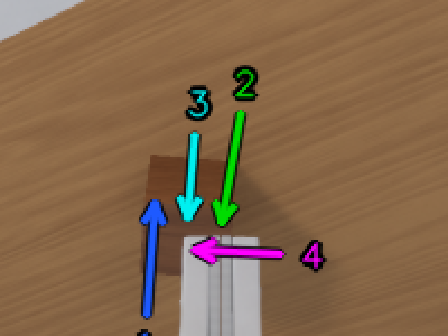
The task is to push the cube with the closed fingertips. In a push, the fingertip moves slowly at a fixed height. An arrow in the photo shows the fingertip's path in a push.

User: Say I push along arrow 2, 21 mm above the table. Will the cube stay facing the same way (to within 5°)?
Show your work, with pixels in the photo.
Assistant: The push goes from (240, 114) to (221, 222).
In the photo, it goes mostly down.
The center of mass is at (187, 216). Projected to the push's height, it's at (186, 231).
The push's line passes right of the center of mass.
Pushing down, right of the center of mass, turns it clockwise.
Answer: No
